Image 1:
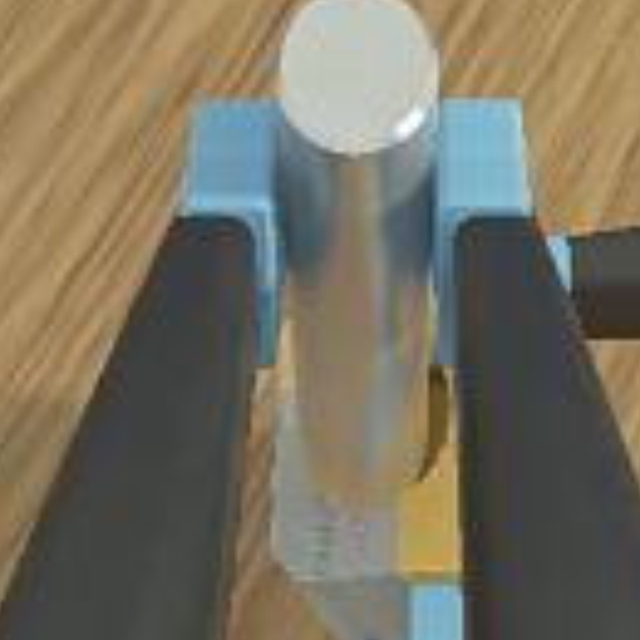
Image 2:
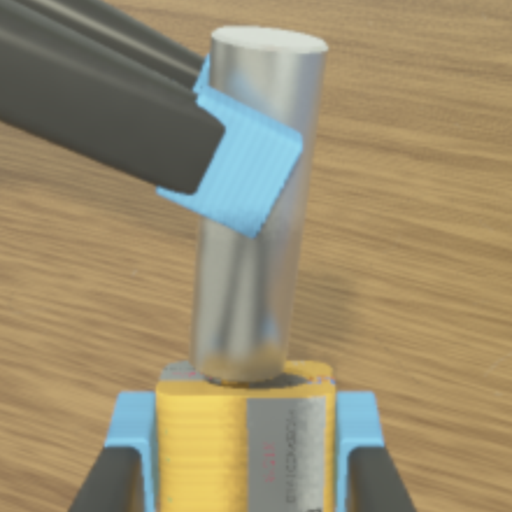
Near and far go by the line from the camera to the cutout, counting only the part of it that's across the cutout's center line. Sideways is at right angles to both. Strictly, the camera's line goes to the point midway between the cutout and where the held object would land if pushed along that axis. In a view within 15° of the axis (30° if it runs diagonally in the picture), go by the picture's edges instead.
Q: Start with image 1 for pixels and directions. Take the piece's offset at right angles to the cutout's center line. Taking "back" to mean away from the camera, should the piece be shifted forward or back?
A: back
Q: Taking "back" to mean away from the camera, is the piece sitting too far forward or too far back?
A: too far forward
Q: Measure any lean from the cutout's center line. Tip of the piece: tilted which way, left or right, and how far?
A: 16° to the left
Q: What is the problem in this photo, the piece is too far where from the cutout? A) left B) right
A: A
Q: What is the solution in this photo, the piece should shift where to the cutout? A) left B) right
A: B
